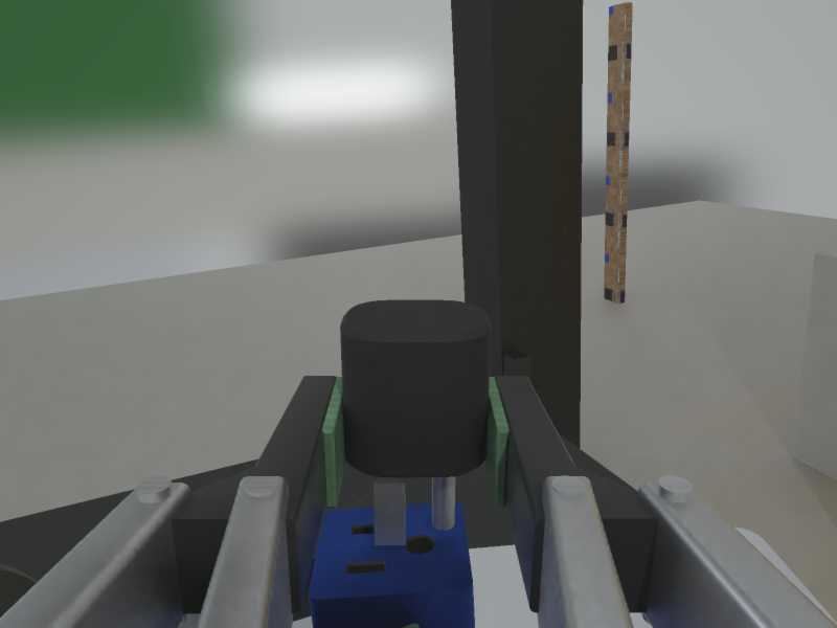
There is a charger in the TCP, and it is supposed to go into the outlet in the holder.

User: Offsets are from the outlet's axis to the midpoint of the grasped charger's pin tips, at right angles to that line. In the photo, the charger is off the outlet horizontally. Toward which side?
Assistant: The right side
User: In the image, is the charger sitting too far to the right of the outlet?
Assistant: Yes
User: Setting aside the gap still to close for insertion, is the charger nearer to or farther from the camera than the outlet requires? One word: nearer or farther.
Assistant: farther
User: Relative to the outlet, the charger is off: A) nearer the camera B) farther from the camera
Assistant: B
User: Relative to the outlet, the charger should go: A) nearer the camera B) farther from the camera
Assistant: A
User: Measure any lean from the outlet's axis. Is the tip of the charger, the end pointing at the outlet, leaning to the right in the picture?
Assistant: No
